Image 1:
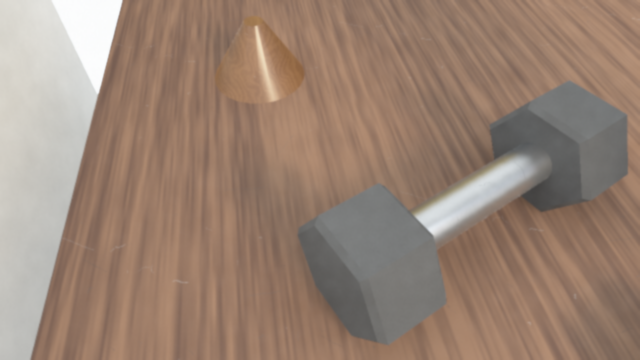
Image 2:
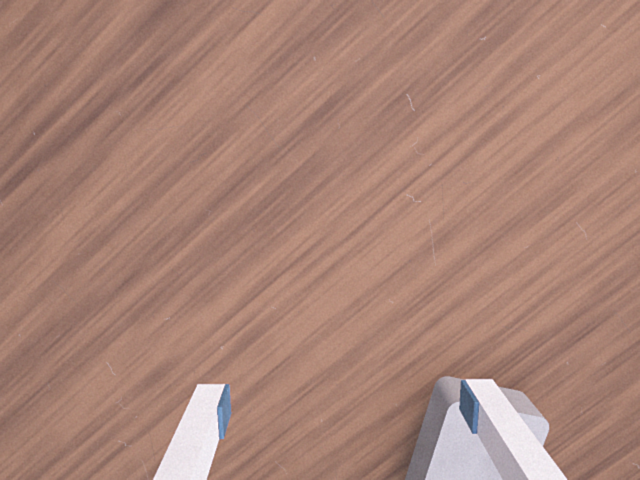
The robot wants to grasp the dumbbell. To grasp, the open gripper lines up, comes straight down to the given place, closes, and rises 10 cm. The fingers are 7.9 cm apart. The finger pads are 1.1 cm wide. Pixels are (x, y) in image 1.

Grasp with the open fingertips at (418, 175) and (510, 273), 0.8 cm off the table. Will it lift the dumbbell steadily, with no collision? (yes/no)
yes
